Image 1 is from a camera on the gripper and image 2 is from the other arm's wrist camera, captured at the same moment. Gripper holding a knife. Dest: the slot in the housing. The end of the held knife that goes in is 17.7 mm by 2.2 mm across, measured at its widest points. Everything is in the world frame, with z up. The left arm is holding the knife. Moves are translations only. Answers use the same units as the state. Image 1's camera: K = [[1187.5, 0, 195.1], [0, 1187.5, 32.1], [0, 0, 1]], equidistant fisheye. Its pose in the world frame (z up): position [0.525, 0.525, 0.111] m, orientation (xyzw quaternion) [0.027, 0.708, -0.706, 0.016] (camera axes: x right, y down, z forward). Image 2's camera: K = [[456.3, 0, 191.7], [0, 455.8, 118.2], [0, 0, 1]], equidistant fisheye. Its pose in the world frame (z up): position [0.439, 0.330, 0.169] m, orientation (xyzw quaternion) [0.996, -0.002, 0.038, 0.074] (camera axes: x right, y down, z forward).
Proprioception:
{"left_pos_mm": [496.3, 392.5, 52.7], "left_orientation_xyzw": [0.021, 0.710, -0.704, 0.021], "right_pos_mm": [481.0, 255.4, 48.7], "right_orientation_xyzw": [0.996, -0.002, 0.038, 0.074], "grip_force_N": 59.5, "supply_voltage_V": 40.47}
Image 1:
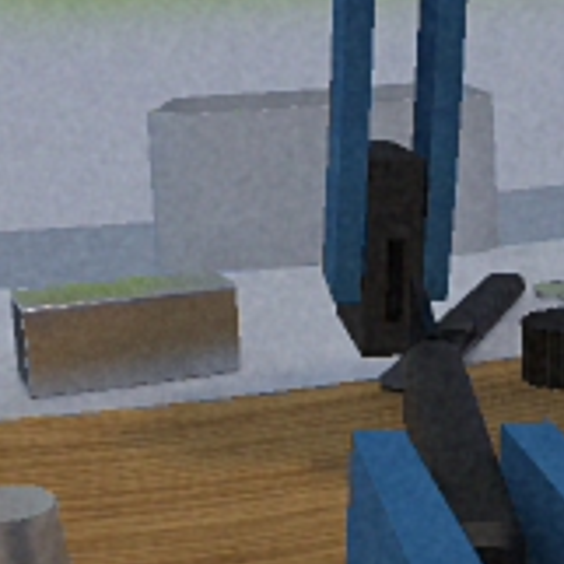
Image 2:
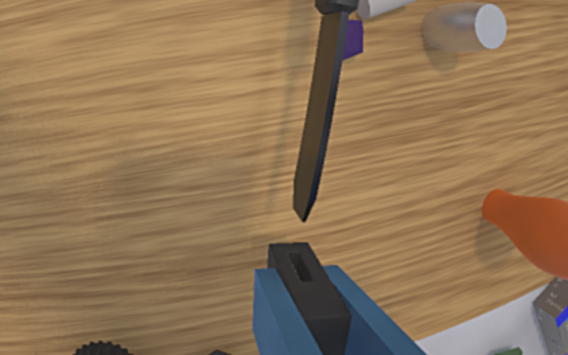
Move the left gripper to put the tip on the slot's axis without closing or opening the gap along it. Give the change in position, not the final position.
[0.9, 0.0, 2.3]
